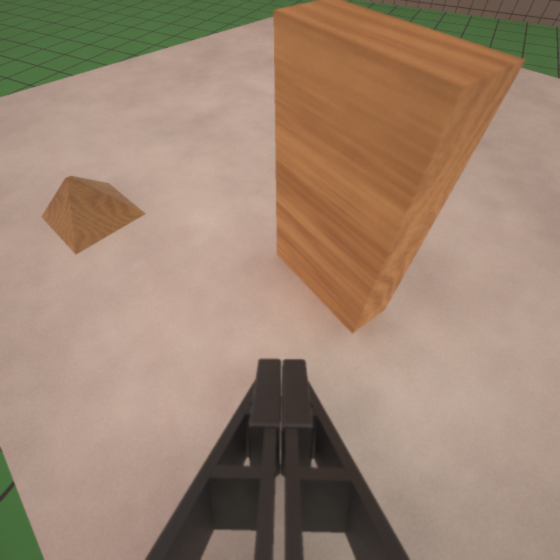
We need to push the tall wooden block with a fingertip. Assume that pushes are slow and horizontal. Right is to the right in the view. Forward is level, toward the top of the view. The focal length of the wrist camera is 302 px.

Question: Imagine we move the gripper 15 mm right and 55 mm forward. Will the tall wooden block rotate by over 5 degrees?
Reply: Yes

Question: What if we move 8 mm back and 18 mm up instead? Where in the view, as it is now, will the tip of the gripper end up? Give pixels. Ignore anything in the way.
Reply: (282, 387)

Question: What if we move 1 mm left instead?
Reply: (279, 380)

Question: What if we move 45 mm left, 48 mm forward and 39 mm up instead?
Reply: (151, 203)
